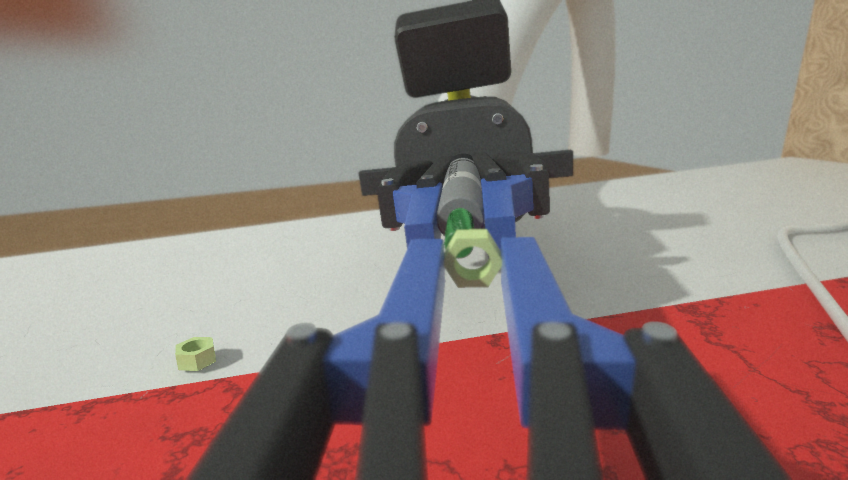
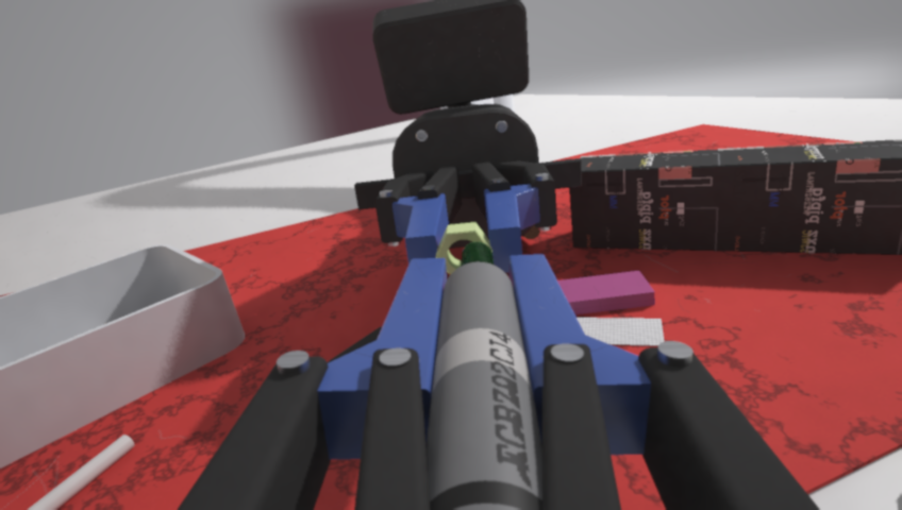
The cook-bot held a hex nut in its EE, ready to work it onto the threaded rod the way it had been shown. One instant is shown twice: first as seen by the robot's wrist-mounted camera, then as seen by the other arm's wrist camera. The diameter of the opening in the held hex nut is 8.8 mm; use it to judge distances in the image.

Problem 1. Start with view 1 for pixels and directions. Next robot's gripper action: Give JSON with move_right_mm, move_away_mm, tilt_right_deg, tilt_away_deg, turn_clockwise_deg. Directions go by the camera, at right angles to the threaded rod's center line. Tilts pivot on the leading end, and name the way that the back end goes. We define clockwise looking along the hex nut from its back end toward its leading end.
{"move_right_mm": -3.5, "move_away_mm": -0.8, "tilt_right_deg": 0, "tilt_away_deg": 0, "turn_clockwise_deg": 0}
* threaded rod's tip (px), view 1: (459, 245)
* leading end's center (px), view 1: (472, 253)
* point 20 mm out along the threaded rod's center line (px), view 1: (457, 276)
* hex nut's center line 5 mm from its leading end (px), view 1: (472, 260)
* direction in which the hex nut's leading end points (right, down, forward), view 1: [0.09, -0.34, 0.94]
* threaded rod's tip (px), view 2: (477, 255)
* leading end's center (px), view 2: (463, 255)
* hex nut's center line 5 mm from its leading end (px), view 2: (464, 248)
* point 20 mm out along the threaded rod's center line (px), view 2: (476, 230)
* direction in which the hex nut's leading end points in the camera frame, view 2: [-0.03, 0.36, -0.93]
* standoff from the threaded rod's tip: 3.5 mm
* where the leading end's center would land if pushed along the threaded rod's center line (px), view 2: (463, 260)
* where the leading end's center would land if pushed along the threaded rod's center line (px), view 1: (472, 248)

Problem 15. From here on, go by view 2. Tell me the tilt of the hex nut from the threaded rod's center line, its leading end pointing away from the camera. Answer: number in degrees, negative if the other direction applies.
0

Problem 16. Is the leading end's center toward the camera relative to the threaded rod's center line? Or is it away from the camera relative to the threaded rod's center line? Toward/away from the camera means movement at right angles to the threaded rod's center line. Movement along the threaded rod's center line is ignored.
away

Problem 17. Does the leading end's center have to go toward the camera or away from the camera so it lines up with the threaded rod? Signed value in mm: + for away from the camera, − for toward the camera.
-1.3
